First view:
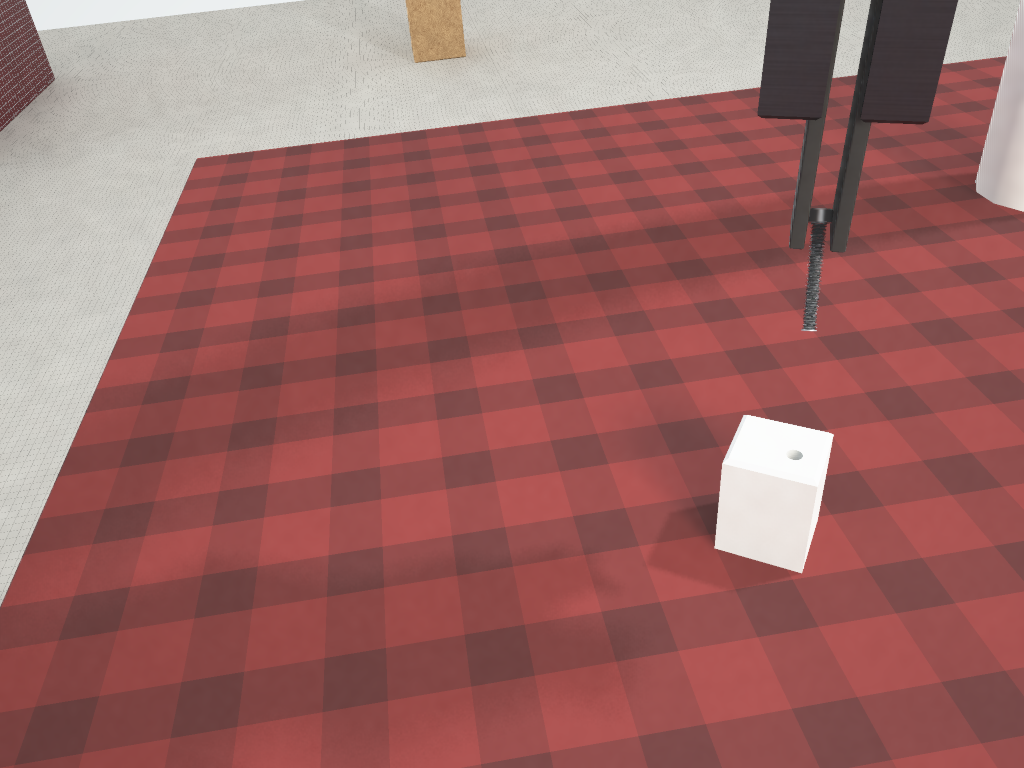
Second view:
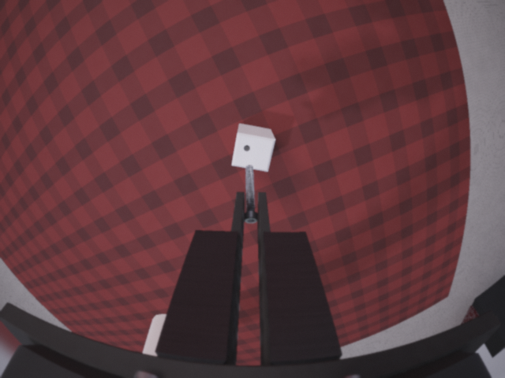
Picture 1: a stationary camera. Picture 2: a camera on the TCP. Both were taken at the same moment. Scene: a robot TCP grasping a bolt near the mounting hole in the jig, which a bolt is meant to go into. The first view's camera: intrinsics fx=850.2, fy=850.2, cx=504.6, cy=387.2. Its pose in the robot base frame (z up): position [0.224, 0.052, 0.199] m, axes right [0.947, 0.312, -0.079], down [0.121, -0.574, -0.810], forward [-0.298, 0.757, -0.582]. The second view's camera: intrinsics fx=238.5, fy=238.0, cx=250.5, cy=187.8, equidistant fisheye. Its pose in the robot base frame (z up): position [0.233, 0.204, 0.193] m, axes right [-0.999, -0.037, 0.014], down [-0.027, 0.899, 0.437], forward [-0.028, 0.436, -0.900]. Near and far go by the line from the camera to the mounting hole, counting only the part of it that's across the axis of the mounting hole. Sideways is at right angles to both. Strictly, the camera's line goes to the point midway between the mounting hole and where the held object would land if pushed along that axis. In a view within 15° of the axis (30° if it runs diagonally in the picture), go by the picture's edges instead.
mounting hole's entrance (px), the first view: (794, 454)
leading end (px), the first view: (808, 331)
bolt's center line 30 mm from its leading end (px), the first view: (820, 210)
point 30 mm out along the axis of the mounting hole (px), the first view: (808, 368)
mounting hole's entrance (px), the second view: (246, 148)
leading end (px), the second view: (249, 166)
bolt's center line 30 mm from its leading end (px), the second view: (250, 220)
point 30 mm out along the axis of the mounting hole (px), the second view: (246, 163)
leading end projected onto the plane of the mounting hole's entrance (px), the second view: (248, 144)
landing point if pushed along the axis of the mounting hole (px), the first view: (789, 460)
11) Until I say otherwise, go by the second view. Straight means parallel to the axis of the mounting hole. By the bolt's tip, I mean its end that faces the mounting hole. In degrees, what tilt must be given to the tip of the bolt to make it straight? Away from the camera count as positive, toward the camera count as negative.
+31°
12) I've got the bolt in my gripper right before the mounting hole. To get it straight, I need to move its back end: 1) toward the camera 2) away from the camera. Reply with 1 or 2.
1
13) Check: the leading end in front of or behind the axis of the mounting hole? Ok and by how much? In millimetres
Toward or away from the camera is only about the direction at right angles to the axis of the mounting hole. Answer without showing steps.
in front, 2.6 mm
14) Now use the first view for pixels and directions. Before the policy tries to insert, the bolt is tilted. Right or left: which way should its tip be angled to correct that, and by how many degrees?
Left, 3 degrees
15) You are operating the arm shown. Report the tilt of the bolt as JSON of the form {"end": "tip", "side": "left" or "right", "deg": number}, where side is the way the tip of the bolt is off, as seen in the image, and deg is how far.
{"end": "tip", "side": "right", "deg": 3}
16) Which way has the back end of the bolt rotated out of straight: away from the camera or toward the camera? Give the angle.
Away from the camera, 31°
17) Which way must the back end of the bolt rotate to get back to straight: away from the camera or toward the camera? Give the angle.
Toward the camera, 31°
